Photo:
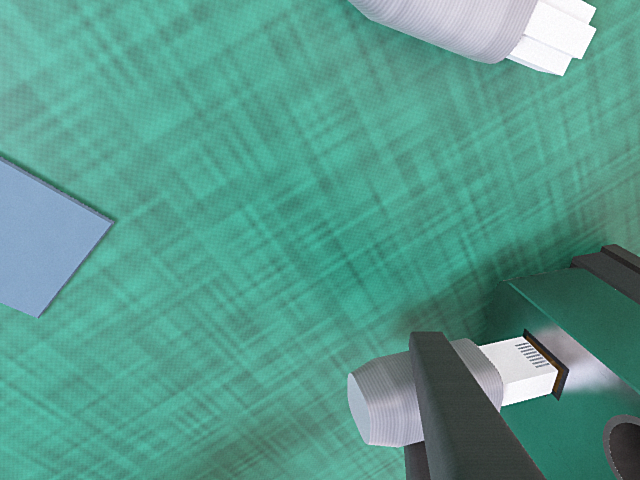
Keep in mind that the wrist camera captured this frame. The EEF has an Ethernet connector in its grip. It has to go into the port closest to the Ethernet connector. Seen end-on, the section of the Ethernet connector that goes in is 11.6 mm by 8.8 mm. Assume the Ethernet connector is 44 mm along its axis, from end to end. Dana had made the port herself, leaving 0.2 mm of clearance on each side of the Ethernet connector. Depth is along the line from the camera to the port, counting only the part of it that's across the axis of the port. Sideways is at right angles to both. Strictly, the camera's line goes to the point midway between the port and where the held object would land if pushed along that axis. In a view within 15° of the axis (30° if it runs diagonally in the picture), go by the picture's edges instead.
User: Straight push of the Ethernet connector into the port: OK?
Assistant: Yes. It's lined up and straight, so slide it straight in.
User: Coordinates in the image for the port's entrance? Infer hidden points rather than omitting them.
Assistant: (541, 363)
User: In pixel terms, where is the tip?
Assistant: (537, 363)
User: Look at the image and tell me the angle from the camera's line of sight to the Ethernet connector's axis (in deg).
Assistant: 54
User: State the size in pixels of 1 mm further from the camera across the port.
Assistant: 2.8
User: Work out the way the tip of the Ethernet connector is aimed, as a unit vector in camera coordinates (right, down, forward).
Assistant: [0.96, -0.14, 0.25]
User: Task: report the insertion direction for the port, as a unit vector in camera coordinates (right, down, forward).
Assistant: [0.96, -0.14, 0.25]
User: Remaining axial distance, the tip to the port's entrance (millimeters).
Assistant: 1 mm
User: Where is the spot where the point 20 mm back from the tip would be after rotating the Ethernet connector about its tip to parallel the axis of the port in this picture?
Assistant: (459, 382)
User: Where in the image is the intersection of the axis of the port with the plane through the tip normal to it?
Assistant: (537, 364)
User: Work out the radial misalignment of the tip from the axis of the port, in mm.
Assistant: 0
